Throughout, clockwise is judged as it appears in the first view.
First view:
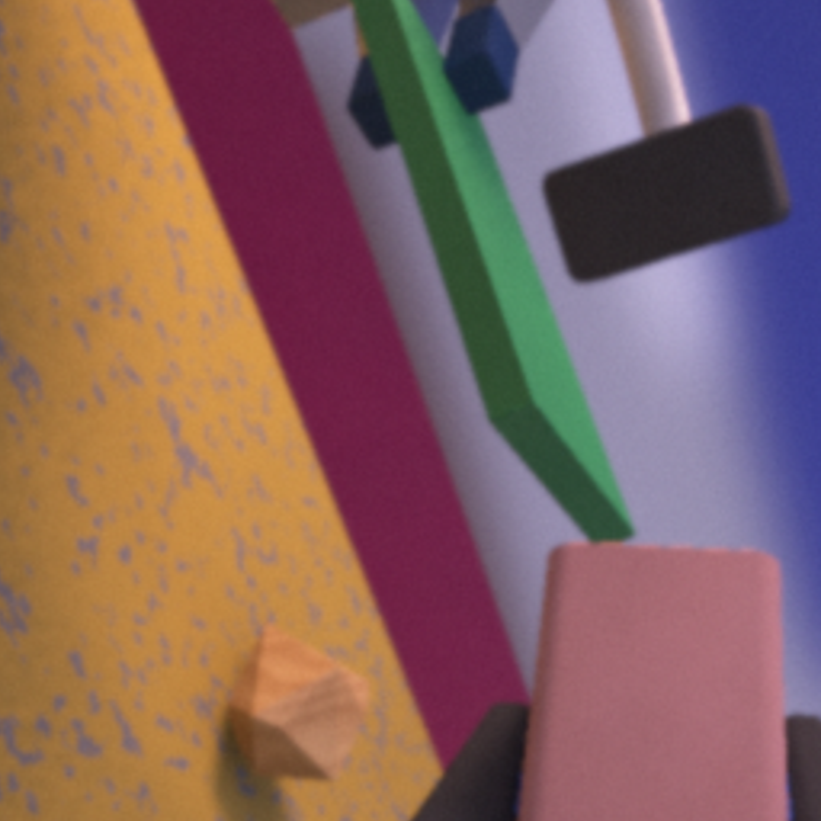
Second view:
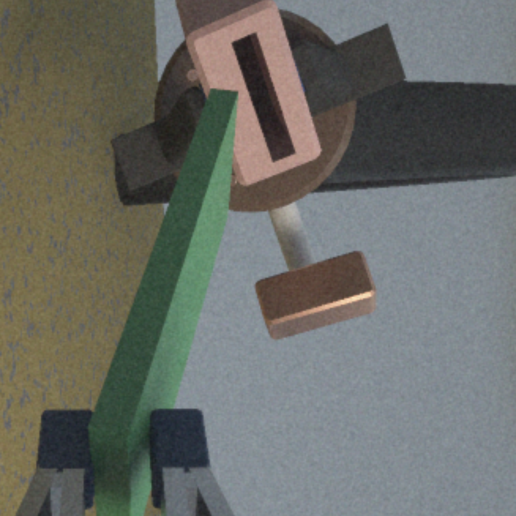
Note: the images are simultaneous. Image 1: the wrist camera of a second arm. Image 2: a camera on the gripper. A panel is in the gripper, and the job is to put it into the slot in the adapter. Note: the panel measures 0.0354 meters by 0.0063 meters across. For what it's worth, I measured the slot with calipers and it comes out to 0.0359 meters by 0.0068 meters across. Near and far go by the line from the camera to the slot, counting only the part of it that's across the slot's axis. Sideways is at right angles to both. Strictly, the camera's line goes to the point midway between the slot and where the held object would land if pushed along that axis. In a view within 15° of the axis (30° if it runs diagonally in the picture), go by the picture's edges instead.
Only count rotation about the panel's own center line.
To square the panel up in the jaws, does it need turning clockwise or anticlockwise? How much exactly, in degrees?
Anticlockwise, 2°

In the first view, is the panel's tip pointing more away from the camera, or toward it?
Toward
